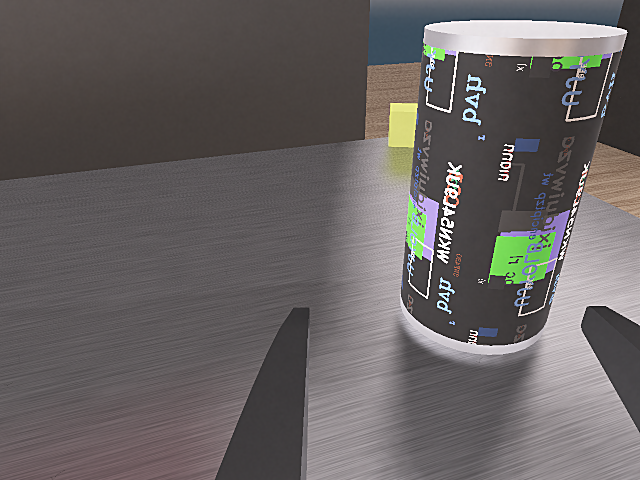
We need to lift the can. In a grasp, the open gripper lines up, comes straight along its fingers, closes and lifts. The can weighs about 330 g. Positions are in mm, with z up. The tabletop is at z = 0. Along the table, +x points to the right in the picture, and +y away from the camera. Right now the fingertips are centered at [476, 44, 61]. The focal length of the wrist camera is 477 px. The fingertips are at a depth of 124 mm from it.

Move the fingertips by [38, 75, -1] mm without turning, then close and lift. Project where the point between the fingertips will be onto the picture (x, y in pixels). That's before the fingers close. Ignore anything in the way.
[496, 199]

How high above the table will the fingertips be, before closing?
60 mm

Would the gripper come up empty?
No.
